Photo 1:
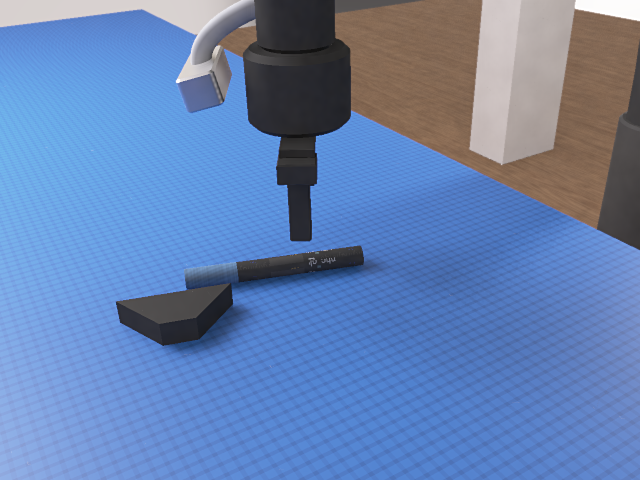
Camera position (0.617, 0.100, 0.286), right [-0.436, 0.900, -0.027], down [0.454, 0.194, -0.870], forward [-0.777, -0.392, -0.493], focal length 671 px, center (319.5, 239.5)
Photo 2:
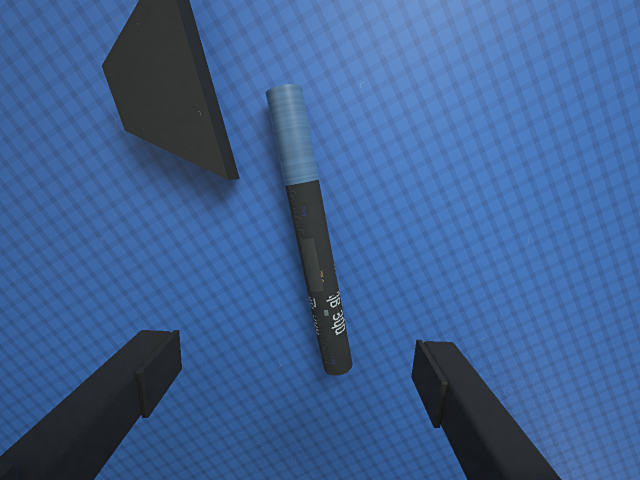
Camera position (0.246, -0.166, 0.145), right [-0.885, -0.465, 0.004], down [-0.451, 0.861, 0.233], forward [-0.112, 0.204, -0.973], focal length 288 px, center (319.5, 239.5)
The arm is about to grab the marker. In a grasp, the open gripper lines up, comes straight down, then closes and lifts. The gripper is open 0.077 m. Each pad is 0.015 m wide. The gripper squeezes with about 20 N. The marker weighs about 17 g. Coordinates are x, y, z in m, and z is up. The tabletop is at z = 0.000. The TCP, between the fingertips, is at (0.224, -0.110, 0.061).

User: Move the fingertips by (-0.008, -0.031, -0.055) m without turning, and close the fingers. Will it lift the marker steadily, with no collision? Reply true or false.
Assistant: true

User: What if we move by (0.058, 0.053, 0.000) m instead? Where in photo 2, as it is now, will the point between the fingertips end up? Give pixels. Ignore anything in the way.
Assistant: (80, 404)

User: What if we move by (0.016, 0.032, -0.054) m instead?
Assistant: (251, 326)

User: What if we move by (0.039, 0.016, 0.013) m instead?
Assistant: (145, 368)

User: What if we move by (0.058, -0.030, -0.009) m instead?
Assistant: (180, 189)
